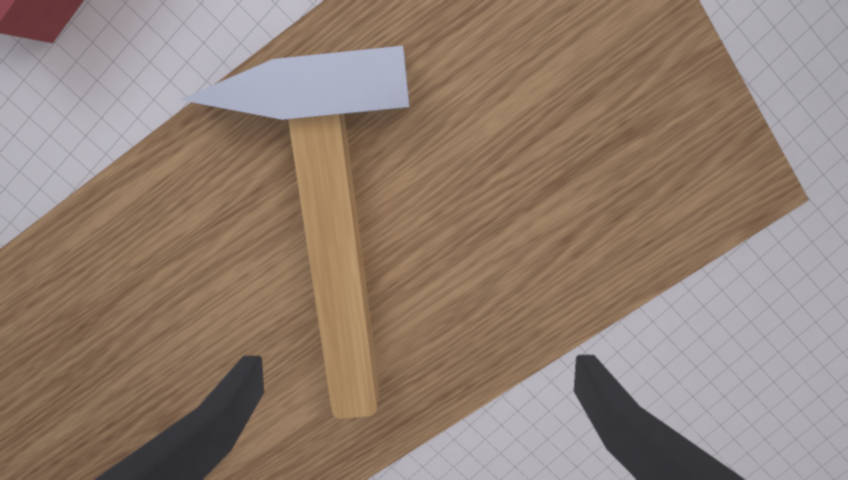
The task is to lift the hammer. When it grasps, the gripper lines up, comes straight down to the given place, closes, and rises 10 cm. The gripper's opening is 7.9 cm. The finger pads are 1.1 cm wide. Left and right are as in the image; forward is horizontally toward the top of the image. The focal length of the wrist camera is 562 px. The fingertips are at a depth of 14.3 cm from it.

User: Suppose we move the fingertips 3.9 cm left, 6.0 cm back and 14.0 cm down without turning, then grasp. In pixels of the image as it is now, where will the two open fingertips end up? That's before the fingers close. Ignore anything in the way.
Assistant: [267, 358] and [420, 357]

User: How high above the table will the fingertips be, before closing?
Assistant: 0.6 cm

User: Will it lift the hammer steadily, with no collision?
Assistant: No.

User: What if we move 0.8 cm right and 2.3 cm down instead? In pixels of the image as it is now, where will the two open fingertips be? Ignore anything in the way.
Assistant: [311, 340] and [581, 339]

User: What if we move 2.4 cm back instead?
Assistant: [269, 460] and [569, 459]

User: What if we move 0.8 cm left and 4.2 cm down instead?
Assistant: [274, 316] and [516, 316]

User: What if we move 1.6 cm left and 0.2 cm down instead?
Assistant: [202, 371] and [509, 370]
